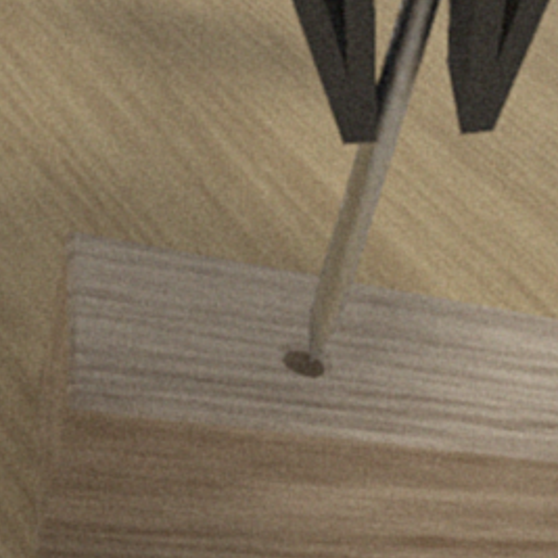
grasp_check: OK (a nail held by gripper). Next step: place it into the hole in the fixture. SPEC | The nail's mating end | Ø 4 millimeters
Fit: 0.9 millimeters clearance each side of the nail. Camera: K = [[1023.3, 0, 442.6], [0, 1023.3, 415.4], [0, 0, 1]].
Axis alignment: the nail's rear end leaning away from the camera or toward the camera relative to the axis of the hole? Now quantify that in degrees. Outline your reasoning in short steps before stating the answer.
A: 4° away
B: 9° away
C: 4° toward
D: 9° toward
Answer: Tip at [311, 359]
30 mm back along its center line: [377, 143]
If it were straight, that would be at [390, 155]
The difference has a component of 7.8 px away from the camera
At about 3.46 px/mm, that's 7.8 / 3.46 = 2.3 mm
Its rear end leans asin(2.3 / 30) = 4° that way, so its tip points toward the camera
Answer: A
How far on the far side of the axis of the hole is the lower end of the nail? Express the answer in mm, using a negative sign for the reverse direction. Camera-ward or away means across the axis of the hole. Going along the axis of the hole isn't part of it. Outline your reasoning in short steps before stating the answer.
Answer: Tip at [311, 359], hole at [305, 359]
Gap along the axis ≈ 2.6 mm
Pushed straight in, it lands at [305, 374]
Its miss has a component of 14.7 px toward the camera
Scale that way ≈ 4.36 px/mm
Offset = 14.7 / 4.36 = 3.4 mm
Answer: -3.4
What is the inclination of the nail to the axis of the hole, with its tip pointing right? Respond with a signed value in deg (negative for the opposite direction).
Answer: 4
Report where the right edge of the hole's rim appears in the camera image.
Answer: [326, 366]
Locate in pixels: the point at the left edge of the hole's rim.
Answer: [284, 351]
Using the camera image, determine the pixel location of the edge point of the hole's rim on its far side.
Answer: [310, 347]
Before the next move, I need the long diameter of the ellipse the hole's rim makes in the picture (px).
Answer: 44 px
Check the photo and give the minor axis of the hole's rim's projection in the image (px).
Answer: 25 px
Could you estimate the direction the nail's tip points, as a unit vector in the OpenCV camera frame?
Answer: [-0.32, 0.80, 0.51]
